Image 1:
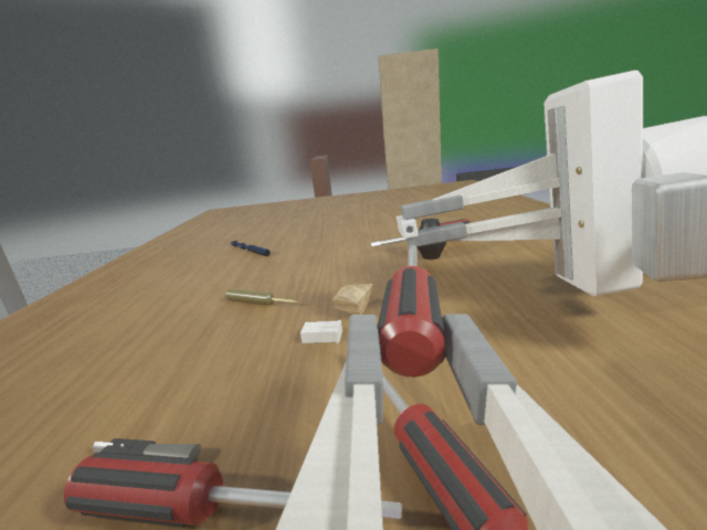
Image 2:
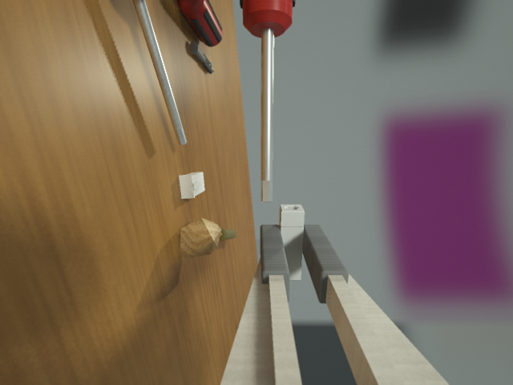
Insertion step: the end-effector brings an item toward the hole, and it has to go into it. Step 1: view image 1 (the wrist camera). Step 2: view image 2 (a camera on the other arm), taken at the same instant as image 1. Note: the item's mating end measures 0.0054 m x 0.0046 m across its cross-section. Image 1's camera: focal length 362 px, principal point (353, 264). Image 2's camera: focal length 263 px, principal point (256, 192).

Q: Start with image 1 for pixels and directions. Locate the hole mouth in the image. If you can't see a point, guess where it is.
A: (409, 229)

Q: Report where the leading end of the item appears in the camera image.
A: (412, 247)

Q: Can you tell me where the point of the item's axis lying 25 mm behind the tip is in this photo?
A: (412, 257)

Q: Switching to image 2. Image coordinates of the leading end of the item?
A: (266, 201)

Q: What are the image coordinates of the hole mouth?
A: (291, 207)

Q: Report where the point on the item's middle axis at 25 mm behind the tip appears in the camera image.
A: (266, 147)

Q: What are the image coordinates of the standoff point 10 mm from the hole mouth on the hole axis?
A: (292, 186)

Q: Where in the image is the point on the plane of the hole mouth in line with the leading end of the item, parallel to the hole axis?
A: (266, 207)

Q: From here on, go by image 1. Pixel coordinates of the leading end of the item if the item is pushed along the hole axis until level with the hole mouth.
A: (412, 247)

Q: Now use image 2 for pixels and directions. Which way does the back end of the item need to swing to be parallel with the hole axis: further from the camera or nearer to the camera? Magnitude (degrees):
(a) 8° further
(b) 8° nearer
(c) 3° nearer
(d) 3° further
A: b

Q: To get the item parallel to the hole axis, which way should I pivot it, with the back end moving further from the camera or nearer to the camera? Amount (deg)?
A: 8° nearer

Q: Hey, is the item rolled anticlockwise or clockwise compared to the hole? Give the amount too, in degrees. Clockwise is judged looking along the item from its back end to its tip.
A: Hard to tell from this view: probably between 23° clockwise and 10° anticlockwise. A closer look or another angle would help.

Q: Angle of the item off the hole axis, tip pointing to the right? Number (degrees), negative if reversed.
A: +1

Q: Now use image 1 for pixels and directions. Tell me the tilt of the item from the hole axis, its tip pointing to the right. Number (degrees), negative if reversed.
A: +8

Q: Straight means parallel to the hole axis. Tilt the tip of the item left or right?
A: Left
